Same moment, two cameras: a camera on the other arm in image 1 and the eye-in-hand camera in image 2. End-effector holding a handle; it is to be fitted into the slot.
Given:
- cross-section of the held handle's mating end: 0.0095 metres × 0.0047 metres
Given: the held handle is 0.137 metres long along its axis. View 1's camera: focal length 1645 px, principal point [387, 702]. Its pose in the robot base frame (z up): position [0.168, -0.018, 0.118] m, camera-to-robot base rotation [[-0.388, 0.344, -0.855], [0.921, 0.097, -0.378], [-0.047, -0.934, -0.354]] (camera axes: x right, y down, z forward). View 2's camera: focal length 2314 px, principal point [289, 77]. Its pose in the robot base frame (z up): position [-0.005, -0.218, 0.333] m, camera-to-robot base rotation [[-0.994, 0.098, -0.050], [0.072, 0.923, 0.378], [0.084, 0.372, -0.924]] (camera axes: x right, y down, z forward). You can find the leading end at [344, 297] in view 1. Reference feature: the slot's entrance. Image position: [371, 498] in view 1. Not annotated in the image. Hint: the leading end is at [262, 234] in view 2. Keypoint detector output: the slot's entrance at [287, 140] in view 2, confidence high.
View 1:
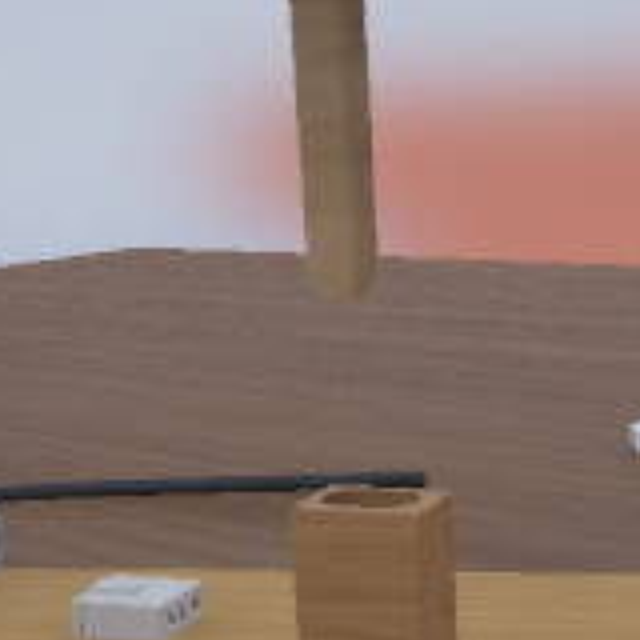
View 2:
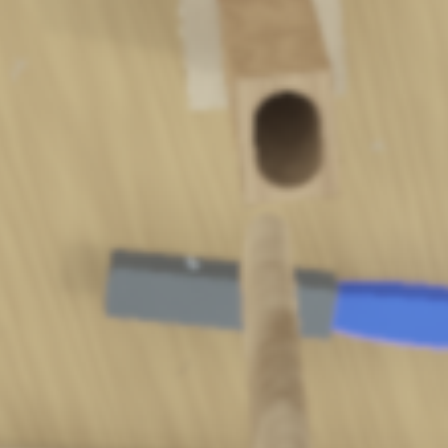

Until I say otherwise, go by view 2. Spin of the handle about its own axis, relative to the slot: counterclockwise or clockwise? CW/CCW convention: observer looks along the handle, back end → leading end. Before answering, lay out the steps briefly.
Across its leading end, its midline runs from [250, 232] to [275, 236]
Matched to the slot, that would run from [250, 235] to [275, 233]
So it's rolled about 14° clockwise
Answer: Clockwise
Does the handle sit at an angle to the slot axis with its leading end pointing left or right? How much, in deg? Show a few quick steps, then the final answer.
Leading end at [262, 234]
30 mm back along its center line: [274, 365]
If it were straight, that would be at [284, 361]
The difference has a component of 10.8 px left
At about 9.76 px/mm, that's 10.8 / 9.76 = 1.1 mm
Its back end leans asin(1.1 / 30) = 2° that way, so its leading end points right
Answer: Right, 2°
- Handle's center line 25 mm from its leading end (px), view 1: [330, 72]
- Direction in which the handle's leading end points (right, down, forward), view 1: [0.05, 0.92, 0.39]
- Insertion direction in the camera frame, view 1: [0.05, 0.93, 0.35]
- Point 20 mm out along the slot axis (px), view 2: [302, 208]
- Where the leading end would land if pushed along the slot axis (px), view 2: [247, 145]
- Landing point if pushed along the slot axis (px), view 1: [356, 508]
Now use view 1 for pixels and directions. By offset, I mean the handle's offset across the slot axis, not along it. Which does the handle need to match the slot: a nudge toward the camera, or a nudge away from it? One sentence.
It needs a nudge away from the camera.
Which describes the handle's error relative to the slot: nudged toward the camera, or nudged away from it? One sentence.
It's nudged toward the camera.
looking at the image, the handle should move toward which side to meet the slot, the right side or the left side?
the right side
